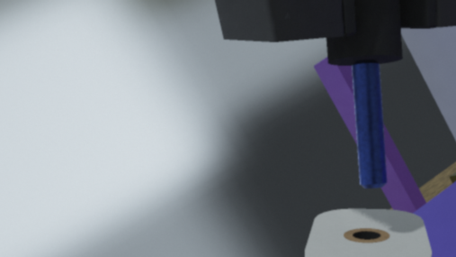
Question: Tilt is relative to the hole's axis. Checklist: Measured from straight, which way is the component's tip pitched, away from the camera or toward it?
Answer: The tip is pitched 9° toward the camera.

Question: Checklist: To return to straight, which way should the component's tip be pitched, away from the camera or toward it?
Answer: The tip should be pitched 9° away from the camera.

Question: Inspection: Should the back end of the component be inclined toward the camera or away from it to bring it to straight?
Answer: The back end should be inclined 9° toward the camera.

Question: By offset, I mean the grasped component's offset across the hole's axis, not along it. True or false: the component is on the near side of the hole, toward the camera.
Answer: True

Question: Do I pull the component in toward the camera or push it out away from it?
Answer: Push it out away from the camera, 1 mm.

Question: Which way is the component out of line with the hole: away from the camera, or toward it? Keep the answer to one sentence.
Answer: It is out of line toward the camera.

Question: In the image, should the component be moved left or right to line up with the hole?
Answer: Left

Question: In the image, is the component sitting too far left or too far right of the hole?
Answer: Right

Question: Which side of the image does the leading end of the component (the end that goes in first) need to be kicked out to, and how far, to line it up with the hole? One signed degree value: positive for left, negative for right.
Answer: 5°
